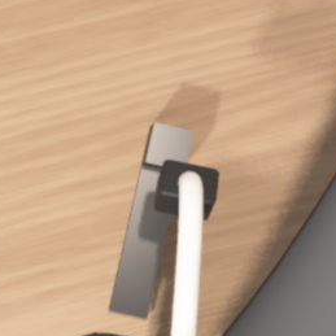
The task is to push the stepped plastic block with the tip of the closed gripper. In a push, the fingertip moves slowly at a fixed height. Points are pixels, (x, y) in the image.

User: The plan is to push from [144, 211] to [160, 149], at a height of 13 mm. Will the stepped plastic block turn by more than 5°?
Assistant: No
